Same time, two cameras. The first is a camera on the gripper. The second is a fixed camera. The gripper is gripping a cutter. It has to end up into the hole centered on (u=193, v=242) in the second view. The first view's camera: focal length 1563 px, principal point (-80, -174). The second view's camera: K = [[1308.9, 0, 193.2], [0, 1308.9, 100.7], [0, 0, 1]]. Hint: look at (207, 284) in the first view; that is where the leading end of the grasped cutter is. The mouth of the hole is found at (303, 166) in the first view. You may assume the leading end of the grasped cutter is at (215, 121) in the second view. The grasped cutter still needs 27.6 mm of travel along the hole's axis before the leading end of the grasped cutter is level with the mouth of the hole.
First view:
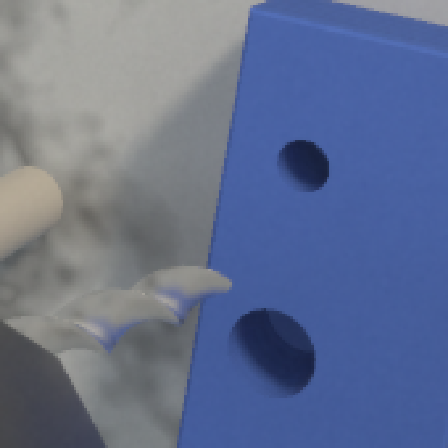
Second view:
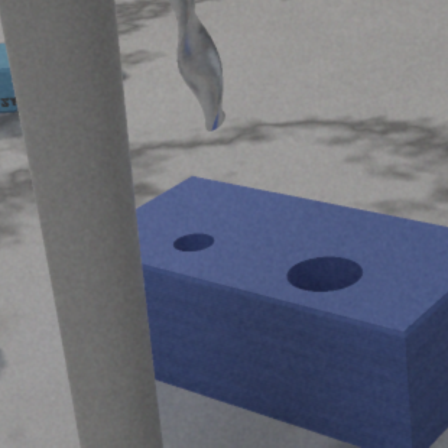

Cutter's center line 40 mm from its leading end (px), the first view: (48, 341)
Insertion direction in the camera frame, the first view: [0.47, -0.01, 0.88]
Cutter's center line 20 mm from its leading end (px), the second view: (186, 17)
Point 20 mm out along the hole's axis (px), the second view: (182, 143)
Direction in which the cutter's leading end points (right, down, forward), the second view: [0.25, 0.88, 0.41]
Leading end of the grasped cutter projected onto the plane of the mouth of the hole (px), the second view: (231, 264)
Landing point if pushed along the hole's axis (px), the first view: (262, 234)

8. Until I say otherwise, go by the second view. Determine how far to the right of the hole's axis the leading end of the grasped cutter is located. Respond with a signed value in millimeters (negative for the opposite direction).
6.4

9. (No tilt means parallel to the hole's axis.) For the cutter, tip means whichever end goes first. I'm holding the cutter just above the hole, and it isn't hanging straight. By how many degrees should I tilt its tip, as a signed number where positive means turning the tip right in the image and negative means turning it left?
-8.7°

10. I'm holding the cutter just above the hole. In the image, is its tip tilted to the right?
Yes

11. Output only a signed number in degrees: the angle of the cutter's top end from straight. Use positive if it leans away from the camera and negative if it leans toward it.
-5.7

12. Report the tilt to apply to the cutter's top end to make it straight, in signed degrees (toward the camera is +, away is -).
-5.7°

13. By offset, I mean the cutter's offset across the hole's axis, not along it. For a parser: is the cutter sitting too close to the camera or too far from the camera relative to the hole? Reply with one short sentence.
It is too close to the camera.

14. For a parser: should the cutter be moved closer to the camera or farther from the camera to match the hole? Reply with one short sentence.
It should be moved farther from the camera.

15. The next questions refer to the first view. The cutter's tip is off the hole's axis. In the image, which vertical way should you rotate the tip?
Up

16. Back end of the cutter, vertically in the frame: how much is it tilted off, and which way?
4.6°, up

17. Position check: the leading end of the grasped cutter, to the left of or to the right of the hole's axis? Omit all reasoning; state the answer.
Left

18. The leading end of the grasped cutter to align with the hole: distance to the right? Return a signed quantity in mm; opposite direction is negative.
6.1

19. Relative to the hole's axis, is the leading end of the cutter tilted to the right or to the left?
Right

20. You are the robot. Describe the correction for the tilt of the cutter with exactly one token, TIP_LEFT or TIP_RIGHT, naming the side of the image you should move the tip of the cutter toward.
TIP_LEFT
